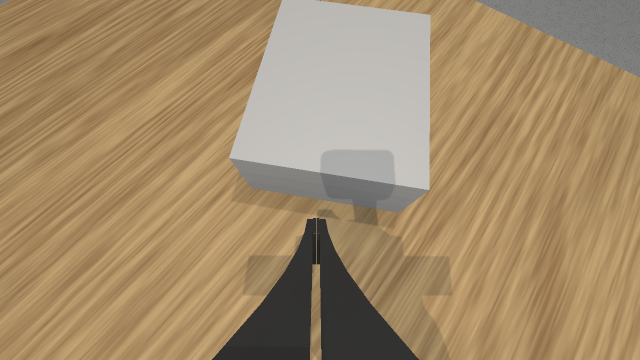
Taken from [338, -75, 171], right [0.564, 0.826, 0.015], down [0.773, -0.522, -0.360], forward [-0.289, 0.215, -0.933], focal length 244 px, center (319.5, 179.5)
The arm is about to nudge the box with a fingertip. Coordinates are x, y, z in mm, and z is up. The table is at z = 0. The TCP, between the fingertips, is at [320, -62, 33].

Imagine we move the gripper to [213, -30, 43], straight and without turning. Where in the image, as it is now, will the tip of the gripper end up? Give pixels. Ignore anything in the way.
[267, 71]

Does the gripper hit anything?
Yes

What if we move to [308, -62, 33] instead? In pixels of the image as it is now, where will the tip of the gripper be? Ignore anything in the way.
[304, 214]
